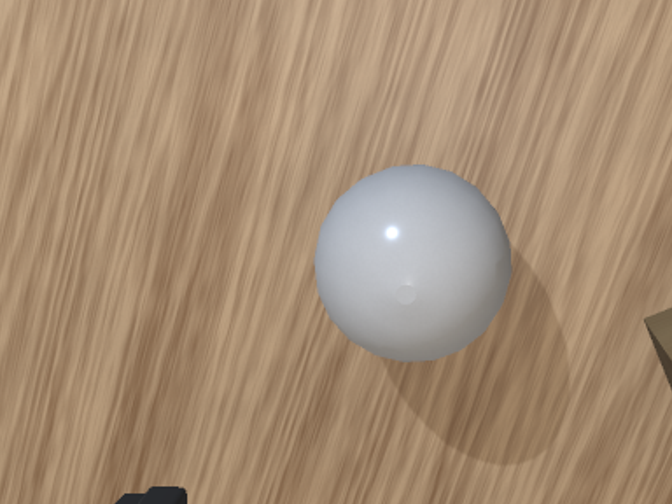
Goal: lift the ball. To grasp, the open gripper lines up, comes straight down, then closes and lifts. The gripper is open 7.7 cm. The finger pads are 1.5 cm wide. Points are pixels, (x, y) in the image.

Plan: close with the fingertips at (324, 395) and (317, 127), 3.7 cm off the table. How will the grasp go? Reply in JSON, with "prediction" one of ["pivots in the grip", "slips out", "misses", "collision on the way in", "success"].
{"prediction": "slips out"}
